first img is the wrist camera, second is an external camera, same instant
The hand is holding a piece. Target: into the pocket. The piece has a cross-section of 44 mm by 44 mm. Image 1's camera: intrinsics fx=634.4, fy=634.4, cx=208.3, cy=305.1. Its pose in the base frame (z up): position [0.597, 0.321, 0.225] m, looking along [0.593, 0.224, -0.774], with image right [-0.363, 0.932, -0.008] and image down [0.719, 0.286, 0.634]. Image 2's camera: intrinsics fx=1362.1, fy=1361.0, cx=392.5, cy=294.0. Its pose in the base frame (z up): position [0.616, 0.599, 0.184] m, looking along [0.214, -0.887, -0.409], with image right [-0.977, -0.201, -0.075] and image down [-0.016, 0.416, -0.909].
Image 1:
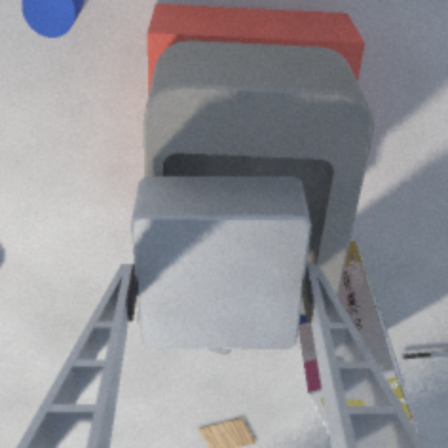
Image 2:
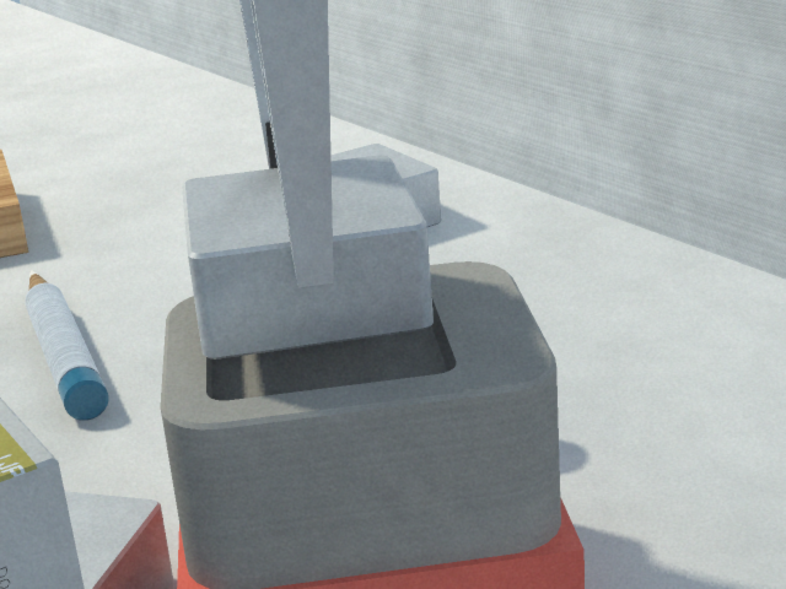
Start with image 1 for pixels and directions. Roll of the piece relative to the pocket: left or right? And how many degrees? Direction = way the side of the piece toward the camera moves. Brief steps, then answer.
Across its leading end, its midline runs from [145, 243] to [293, 244]
Matched to the pocket, that would run from [145, 241] to [292, 247]
So it's rolled about 2° left
Answer: Left, 2 degrees
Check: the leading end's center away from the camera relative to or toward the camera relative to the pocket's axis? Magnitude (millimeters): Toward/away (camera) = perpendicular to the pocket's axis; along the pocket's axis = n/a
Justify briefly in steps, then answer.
Image 1: leading end at [219, 244], pocket at [243, 229]
Image 2: leading end at [308, 299], pocket at [324, 333]
Let g be the gap along the axis, d the offset away from image 1's camera, and s the offset to the right in image 1
s ≈ -7.0 mm
In image 1 it looks 3.6 mm out along the axis: 0.54 g + 0.84 d + 0.03 s = 3.6
In image 2 it looks 7.0 mm out along the axis: 0.9 g - 0.06 d - 0.43 s = 7.0
Solving: g = 4.5 mm, d = 1.6 mm
Answer: Away, 1.6 mm
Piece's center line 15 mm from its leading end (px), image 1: [219, 275]
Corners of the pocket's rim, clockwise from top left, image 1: [163, 152], [336, 159], [311, 295], [163, 289]
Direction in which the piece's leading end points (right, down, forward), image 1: [0.01, -0.63, 0.77]
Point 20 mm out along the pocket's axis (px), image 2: [314, 239]
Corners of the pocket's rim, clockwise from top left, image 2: [206, 299], [423, 273], [459, 371], [206, 403]
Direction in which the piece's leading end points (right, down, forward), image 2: [0.07, 0.91, 0.41]
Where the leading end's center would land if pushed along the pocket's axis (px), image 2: [310, 320]
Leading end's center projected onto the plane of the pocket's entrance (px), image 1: [219, 235]
